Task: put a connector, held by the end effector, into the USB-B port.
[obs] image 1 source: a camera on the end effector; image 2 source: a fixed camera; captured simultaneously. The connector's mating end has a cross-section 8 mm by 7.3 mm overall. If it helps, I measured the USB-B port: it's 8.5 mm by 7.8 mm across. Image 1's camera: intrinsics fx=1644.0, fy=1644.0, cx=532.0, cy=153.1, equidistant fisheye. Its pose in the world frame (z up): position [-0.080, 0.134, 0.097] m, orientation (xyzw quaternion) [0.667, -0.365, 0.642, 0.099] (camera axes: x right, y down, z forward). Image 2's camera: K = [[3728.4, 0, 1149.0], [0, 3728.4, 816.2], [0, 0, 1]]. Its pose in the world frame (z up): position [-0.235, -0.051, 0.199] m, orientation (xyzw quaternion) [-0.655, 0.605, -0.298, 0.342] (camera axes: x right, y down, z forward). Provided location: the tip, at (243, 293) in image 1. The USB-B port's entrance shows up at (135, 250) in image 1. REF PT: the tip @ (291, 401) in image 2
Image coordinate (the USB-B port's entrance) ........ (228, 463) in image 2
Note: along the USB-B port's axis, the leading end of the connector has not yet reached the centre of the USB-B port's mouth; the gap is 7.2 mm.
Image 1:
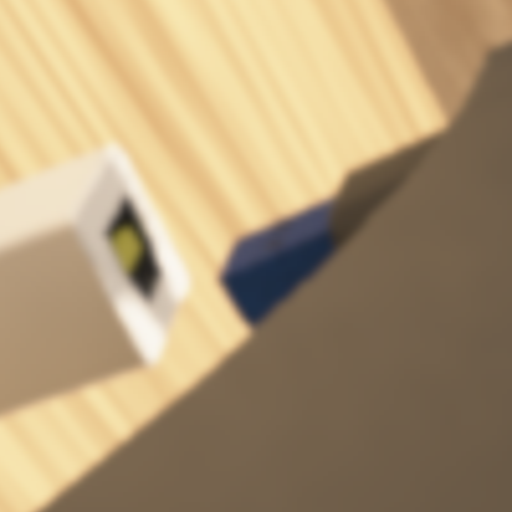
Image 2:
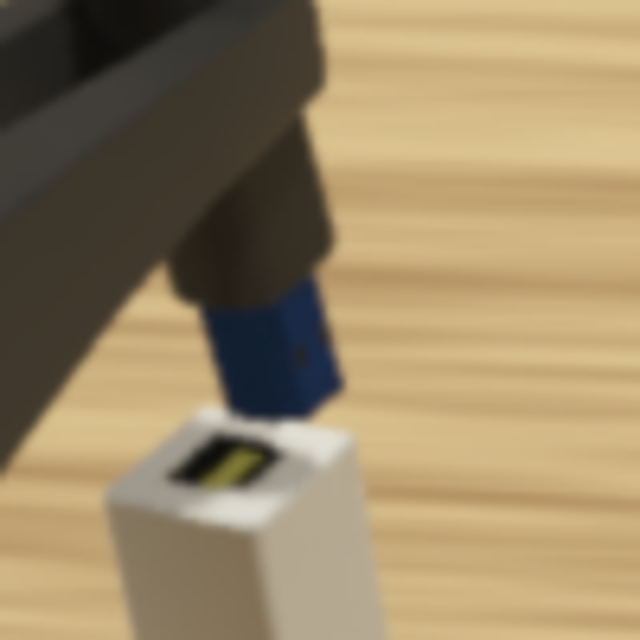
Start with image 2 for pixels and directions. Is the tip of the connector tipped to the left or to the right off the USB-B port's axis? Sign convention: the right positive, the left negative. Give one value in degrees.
4
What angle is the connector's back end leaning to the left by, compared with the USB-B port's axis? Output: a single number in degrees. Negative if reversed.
4
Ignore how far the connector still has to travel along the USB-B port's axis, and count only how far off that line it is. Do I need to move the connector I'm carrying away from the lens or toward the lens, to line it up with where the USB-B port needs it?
I need to move it away from the lens.
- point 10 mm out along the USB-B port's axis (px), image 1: (234, 213)
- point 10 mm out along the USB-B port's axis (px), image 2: (208, 359)
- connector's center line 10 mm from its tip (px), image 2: (262, 294)
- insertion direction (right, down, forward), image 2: [0.02, 0.81, 0.59]
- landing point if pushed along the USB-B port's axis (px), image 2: (305, 476)
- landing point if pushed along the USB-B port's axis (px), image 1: (173, 318)
